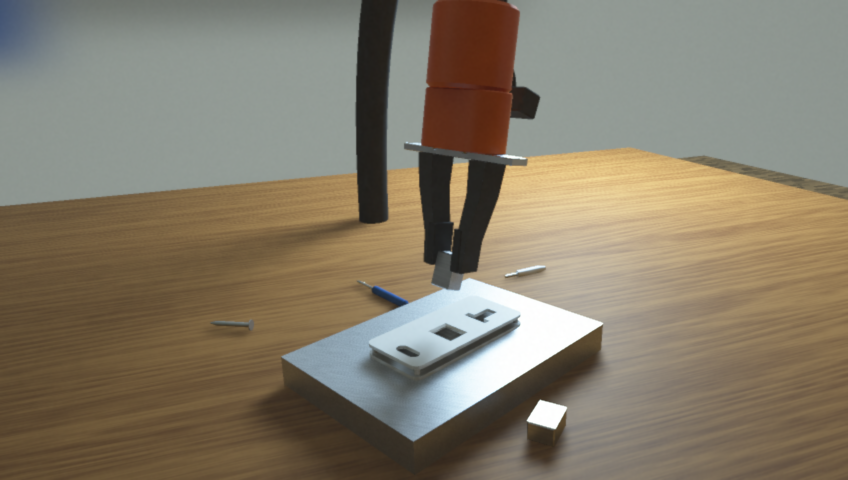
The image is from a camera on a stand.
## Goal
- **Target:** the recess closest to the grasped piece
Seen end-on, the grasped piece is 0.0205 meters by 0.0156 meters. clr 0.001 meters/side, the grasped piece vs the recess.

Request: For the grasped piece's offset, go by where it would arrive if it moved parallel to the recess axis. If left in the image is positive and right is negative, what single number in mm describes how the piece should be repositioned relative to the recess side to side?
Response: -1.6 mm

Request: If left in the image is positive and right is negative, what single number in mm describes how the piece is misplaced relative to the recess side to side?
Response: +1.6 mm

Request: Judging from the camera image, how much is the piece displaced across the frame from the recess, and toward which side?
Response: 1.6 mm toward the left

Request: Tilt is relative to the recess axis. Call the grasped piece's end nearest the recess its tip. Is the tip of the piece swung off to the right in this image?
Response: No.

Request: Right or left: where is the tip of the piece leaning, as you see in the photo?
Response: left

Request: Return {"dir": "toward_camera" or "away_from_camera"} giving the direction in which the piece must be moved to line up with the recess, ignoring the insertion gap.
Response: {"dir": "toward_camera"}

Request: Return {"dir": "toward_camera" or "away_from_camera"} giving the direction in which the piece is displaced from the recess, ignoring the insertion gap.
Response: {"dir": "away_from_camera"}

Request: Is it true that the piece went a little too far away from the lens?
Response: Yes

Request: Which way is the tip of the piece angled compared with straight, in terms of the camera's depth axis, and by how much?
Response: Toward the camera, 14.2°

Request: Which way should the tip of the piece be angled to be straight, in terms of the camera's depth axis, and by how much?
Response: Away from the camera, 14.2°

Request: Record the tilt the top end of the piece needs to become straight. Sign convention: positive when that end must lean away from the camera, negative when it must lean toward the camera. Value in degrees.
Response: -14.2°
